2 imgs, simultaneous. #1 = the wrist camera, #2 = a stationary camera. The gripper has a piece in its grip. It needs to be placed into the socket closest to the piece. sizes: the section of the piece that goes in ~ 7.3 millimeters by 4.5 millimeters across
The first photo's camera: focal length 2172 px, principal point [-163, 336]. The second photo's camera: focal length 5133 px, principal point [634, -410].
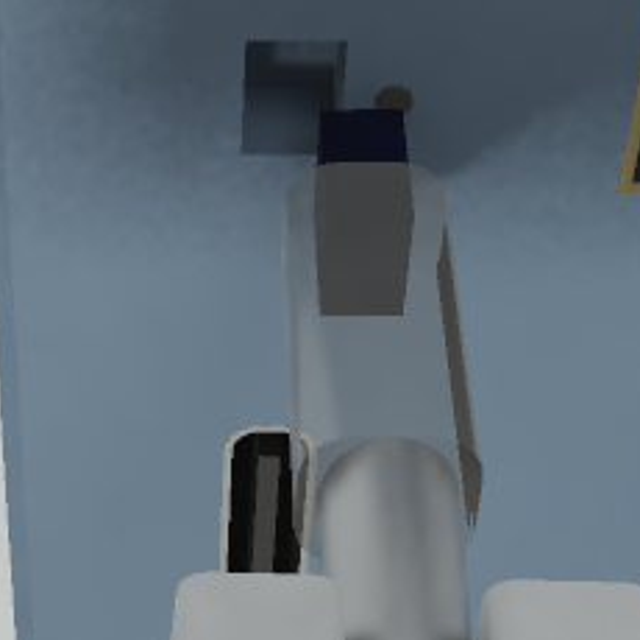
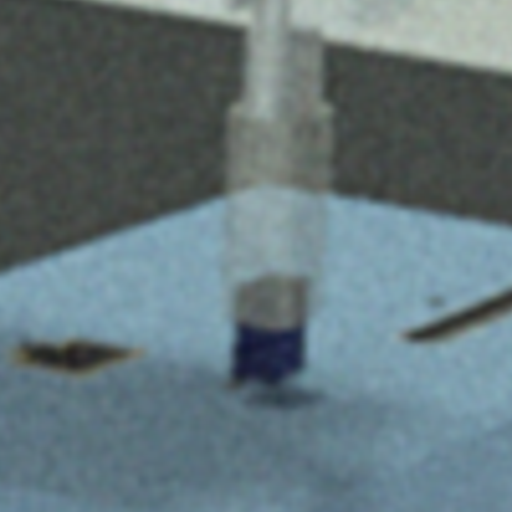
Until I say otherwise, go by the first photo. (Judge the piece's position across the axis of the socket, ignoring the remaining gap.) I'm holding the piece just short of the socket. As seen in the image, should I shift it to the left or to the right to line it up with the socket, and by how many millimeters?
To the left, 3.3 mm
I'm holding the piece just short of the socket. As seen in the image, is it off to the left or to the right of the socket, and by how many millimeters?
To the right, 3.3 mm
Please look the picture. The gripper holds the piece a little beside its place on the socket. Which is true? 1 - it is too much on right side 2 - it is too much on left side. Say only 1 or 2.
1
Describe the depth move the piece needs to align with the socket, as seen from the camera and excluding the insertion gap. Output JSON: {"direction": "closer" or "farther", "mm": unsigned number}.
{"direction": "closer", "mm": 3.9}
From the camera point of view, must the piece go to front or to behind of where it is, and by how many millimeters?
To front, 3.9 mm
